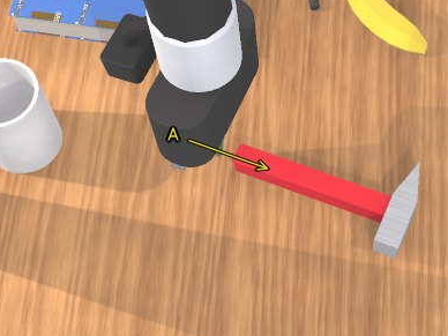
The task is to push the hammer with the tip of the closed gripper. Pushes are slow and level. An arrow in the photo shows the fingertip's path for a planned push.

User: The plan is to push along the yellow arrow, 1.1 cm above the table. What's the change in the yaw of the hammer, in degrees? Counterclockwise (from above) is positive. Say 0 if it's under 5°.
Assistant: 0
